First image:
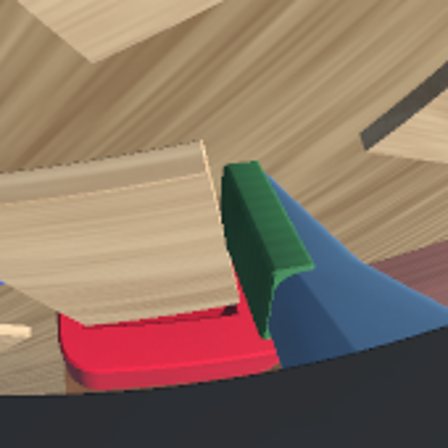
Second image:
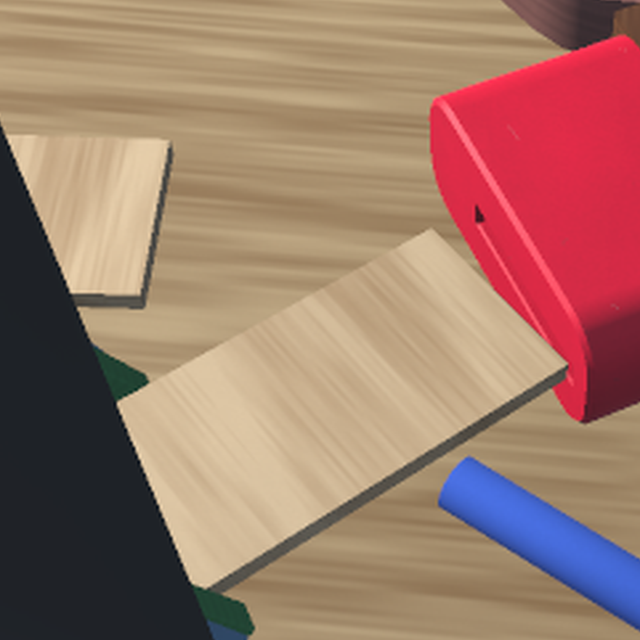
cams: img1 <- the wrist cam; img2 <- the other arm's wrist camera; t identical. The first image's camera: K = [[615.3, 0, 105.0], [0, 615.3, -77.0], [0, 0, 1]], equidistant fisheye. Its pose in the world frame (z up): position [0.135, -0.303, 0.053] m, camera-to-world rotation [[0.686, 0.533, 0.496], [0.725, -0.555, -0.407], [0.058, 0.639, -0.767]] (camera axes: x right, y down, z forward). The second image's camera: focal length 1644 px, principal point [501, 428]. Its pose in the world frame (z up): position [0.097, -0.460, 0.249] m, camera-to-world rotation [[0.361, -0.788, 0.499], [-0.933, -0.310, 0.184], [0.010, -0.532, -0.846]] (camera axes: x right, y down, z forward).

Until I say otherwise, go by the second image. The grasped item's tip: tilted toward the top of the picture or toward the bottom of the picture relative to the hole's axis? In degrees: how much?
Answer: Up, 9°
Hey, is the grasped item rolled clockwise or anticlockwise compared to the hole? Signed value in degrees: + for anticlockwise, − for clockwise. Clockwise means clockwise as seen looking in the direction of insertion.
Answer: 1
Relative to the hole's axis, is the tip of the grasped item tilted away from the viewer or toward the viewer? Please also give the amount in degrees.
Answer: Away, 11°
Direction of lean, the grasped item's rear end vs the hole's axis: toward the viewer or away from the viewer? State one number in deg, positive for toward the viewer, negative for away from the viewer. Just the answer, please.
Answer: 11
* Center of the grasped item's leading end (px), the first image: [161, 308]
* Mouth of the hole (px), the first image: [159, 312]
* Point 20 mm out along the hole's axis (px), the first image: [166, 292]
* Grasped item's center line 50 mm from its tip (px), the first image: [118, 266]
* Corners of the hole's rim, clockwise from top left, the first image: [81, 308], [233, 295], [236, 313], [82, 326]
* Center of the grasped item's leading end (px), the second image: [498, 301]
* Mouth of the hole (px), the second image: [522, 292]
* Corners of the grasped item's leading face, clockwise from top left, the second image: [432, 227], [569, 363], [567, 378], [431, 243]
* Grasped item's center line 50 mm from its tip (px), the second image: [262, 439]
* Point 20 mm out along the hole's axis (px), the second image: [419, 330]
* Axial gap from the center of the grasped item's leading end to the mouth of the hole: 0.0048 m
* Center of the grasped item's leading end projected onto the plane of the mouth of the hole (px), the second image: [522, 292]
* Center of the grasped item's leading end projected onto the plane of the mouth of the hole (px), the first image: [159, 312]
